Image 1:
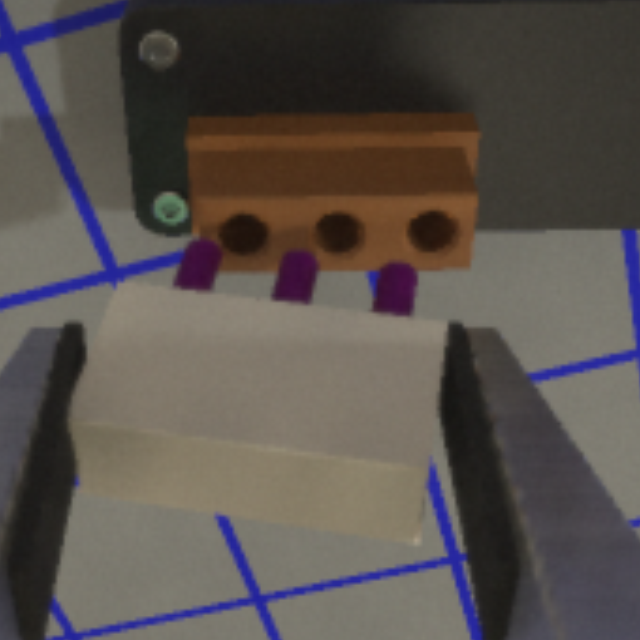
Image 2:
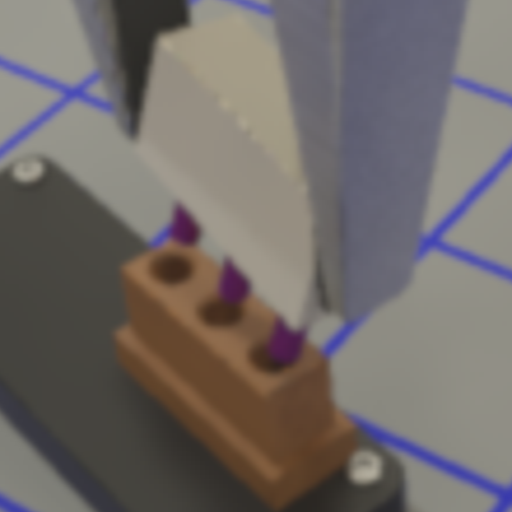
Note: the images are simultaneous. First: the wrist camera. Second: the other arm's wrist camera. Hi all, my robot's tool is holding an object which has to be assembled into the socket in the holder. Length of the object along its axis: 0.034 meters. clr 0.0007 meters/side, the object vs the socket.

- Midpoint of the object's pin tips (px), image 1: (300, 264)
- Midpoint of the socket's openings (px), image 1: (337, 236)
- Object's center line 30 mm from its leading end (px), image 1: (251, 456)
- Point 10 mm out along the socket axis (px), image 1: (341, 278)
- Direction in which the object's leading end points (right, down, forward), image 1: [0.19, -0.74, 0.65]
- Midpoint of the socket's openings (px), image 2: (221, 309)
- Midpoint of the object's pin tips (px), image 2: (233, 290)
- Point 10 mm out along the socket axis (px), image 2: (214, 257)
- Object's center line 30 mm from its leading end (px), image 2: (276, 129)
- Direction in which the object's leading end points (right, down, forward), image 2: [-0.24, 0.77, 0.59]
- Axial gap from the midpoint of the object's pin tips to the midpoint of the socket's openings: 7.7 mm
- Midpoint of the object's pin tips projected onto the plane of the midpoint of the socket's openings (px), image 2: (238, 330)
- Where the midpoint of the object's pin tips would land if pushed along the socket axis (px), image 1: (298, 232)

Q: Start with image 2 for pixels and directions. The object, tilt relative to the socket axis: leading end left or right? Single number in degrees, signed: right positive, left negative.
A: -15

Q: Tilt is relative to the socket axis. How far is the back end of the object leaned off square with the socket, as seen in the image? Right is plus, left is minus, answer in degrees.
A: 15°

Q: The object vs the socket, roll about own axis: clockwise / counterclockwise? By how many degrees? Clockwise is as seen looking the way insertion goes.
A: Clockwise, 1 deg

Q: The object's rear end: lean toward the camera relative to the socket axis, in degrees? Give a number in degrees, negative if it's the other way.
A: 4

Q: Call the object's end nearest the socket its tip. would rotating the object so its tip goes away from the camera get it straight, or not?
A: no

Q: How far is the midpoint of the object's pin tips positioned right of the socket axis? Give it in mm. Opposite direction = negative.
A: 2.0

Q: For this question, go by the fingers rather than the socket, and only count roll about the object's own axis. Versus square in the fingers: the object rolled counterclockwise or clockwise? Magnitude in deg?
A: Counterclockwise, 1 deg

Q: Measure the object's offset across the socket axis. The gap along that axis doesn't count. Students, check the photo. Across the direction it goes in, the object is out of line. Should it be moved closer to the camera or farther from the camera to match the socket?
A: Farther

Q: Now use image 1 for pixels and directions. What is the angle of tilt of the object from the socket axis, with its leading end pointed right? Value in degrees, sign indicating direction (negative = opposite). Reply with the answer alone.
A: 12

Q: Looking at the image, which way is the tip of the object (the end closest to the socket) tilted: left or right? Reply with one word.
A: right
